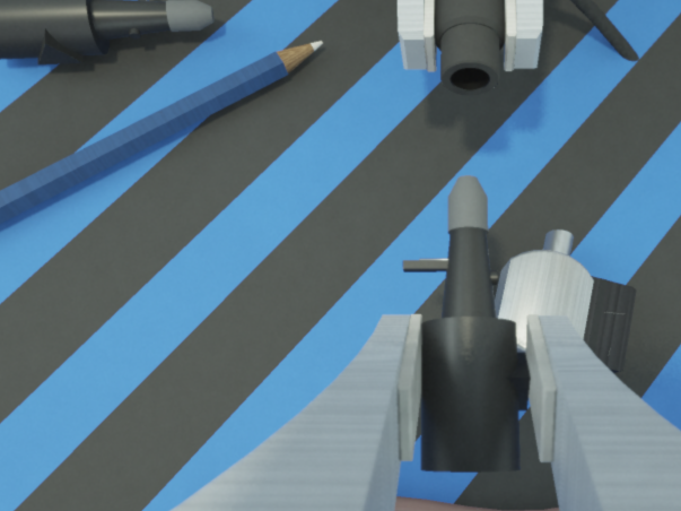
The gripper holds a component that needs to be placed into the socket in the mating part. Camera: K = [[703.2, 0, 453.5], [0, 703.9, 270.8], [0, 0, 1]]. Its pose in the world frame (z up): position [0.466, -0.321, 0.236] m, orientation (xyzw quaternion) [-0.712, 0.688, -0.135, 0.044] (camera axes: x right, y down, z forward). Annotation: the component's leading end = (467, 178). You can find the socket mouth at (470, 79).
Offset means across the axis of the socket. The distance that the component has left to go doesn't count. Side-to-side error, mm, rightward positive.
-1 mm

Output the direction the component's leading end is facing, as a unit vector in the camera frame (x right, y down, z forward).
[-0.01, -0.97, 0.22]

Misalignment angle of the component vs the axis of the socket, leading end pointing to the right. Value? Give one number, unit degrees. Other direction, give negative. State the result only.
-1

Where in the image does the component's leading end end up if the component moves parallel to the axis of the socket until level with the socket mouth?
(467, 74)

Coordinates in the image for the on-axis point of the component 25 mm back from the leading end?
(468, 289)

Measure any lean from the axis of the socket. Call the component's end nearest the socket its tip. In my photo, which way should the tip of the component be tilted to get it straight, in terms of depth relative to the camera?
Away from the camera

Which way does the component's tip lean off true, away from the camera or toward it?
Toward

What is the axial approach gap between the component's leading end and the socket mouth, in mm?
27

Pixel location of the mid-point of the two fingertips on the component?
(474, 345)

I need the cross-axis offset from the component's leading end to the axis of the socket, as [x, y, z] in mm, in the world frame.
[-0.2, -0.9, -2.1]

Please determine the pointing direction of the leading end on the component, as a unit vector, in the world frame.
[1.00, 0.03, 0.03]

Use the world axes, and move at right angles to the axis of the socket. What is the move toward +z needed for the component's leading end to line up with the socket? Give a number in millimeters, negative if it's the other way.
-2

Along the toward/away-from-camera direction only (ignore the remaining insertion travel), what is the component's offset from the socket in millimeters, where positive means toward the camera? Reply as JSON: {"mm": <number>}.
{"mm": 2}

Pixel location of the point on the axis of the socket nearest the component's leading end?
(470, 183)

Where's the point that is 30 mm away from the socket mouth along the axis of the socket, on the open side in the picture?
(470, 194)

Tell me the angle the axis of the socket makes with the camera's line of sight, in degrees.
56

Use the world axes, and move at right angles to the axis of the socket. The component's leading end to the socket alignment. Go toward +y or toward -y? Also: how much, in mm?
1 mm -y

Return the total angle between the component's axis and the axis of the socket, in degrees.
6

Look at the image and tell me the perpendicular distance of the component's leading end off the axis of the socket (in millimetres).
2
